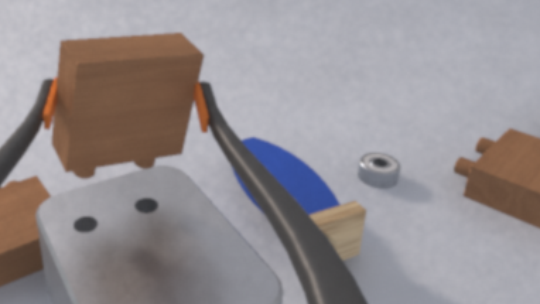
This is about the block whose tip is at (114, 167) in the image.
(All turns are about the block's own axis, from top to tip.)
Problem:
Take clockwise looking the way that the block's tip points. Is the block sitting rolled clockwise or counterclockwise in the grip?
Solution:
counterclockwise
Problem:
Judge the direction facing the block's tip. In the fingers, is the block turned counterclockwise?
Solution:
no
